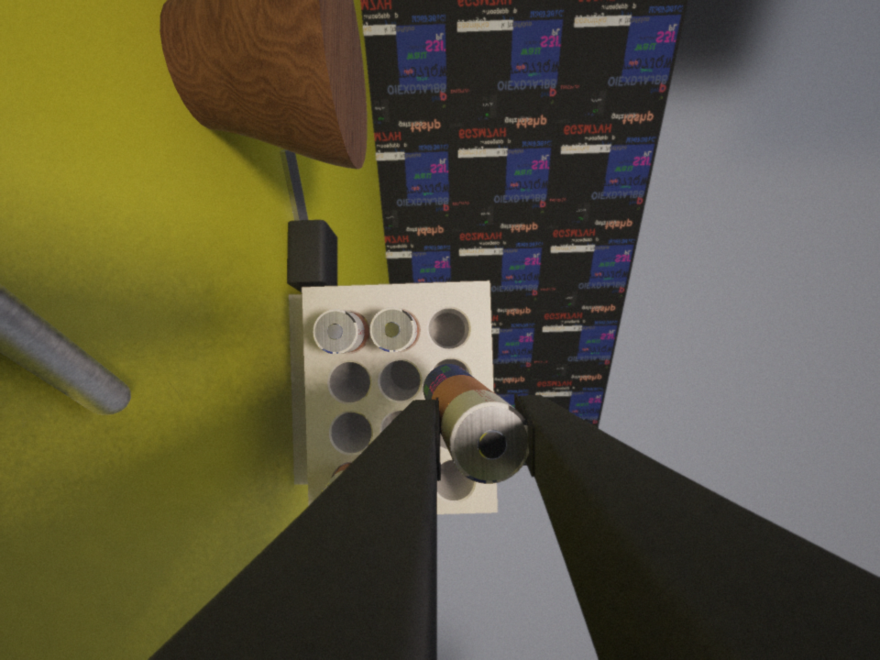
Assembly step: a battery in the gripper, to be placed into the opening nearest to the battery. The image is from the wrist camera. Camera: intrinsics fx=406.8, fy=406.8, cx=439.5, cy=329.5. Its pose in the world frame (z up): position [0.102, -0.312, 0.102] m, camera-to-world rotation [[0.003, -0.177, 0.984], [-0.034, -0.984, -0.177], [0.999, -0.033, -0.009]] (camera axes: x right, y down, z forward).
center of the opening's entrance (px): (450, 379)
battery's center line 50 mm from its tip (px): (473, 421)
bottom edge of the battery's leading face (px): (447, 413)
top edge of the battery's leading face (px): (448, 363)
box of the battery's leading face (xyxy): [423, 363, 472, 413]
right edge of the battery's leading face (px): (472, 387)
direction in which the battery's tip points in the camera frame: [-0.14, -0.05, 0.99]
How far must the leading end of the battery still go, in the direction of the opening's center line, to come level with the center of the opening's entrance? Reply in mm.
Unclear from nearly end-on: probably 37 to 59 mm. A side view would help.
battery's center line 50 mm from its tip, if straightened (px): (449, 411)
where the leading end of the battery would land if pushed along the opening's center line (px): (446, 377)
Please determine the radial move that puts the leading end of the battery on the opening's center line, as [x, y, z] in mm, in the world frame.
[-0.1, -0.8, 1.9]
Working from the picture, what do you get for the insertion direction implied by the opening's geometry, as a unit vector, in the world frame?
[0.98, -0.19, 0.00]
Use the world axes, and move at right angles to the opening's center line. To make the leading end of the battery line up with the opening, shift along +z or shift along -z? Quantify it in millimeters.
+z, 1.9 mm
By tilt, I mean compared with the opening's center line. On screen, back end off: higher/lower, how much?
Lower, 4°
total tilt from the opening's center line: 9°
